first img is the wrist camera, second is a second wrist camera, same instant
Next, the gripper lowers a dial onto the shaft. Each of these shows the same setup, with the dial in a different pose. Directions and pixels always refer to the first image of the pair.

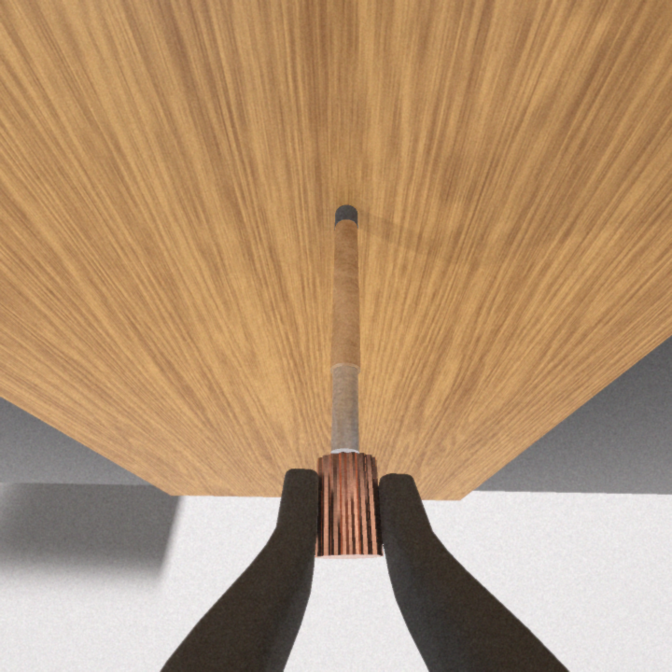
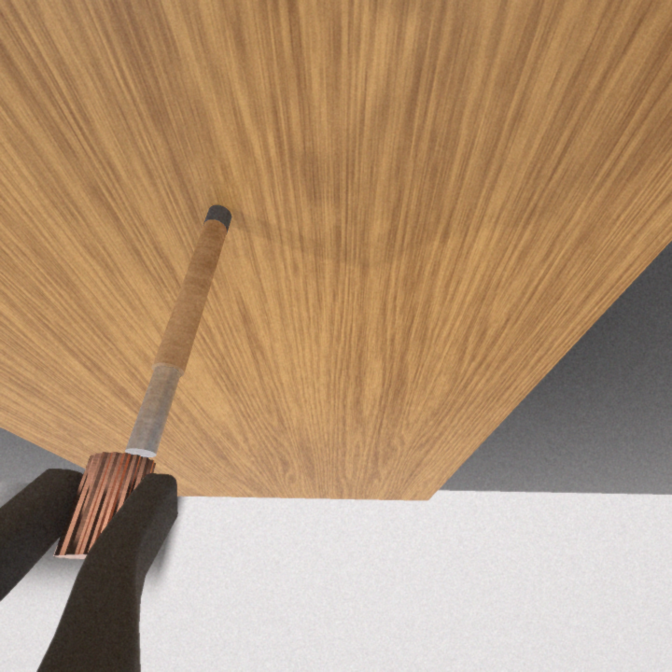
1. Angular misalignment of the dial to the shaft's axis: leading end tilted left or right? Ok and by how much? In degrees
2° left
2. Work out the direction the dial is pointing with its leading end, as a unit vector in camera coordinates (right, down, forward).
[-0.02, -0.82, 0.57]

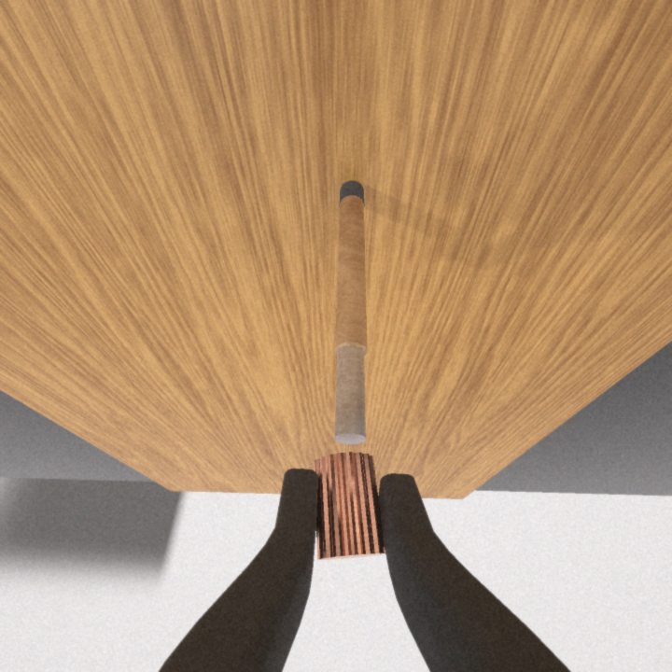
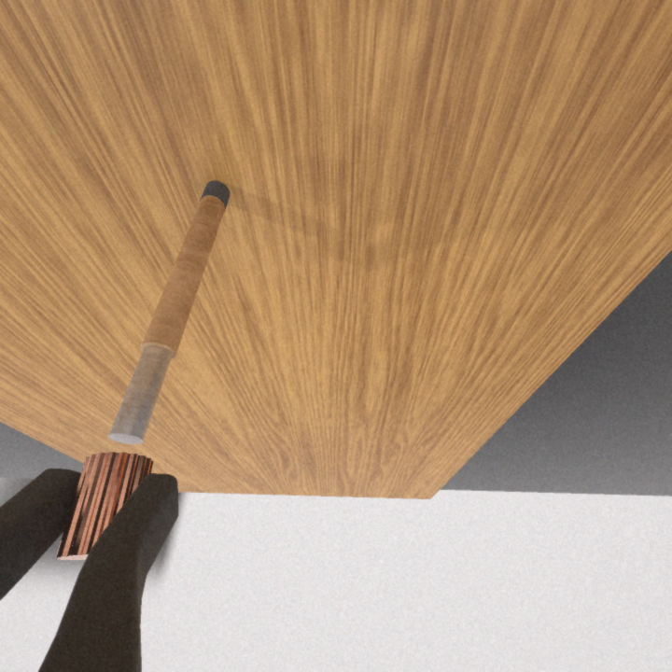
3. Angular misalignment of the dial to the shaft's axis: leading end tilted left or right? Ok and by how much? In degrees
6° left
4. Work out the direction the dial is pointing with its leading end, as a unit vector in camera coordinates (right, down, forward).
[-0.07, -0.83, 0.56]

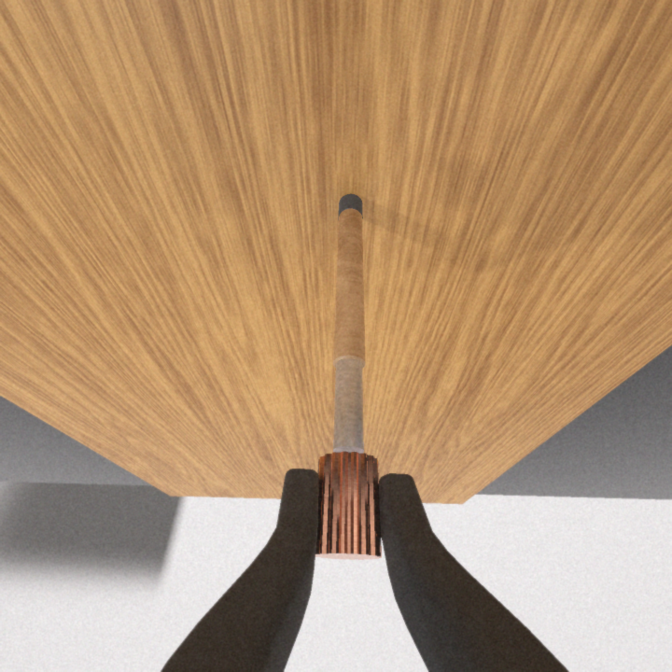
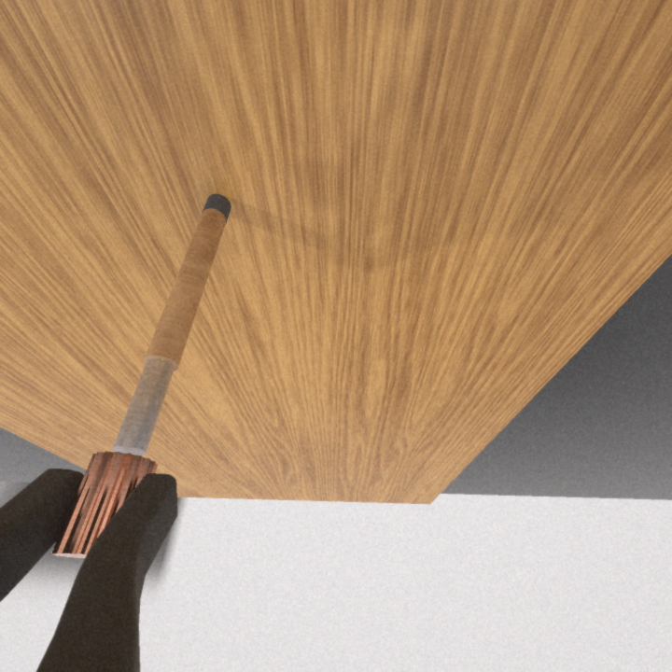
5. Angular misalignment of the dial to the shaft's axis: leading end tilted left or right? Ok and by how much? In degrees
0°
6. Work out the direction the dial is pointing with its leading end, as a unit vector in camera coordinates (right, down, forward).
[0.03, -0.81, 0.59]
